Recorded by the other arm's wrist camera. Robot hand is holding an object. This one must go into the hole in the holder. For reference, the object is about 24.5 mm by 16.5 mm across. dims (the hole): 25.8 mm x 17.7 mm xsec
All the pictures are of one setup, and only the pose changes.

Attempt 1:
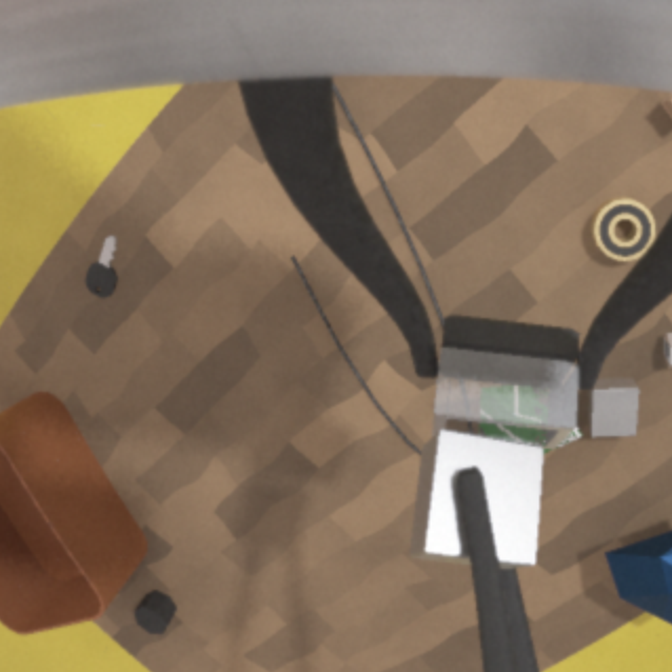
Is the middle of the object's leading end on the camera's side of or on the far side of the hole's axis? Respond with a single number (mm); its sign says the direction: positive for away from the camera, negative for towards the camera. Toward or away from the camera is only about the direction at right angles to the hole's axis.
0
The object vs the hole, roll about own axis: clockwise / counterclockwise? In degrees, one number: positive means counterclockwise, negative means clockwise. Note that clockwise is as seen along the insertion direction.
-13
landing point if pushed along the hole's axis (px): (482, 431)

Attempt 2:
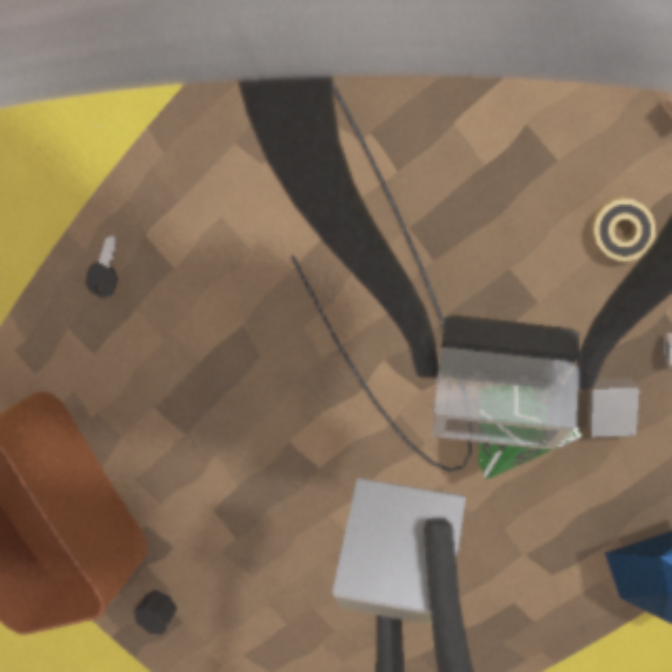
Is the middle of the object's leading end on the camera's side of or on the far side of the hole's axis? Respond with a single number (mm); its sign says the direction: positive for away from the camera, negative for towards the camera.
2
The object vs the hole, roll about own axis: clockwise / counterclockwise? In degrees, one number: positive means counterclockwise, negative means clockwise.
0
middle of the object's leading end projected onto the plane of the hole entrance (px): (419, 427)

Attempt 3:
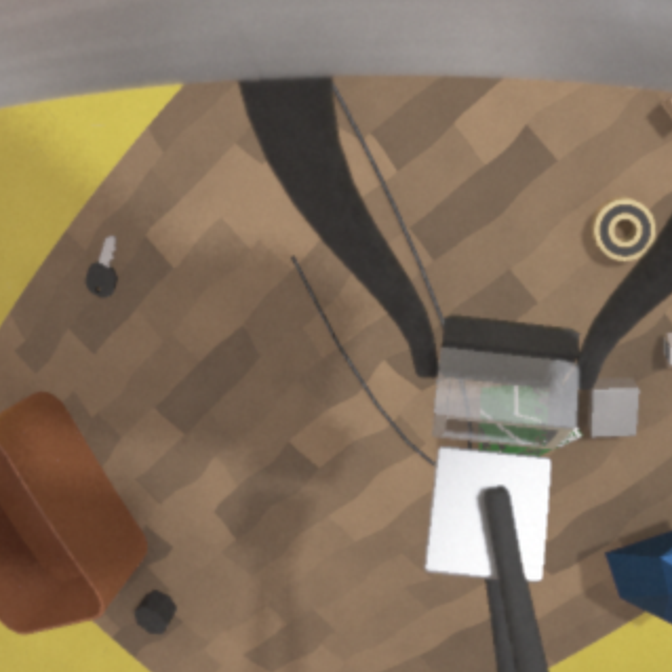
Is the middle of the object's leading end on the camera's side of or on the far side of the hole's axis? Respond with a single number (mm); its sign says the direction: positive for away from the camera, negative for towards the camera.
-2
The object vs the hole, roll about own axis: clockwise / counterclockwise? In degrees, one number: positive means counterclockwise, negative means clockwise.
-2
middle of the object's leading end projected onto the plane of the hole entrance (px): (493, 430)
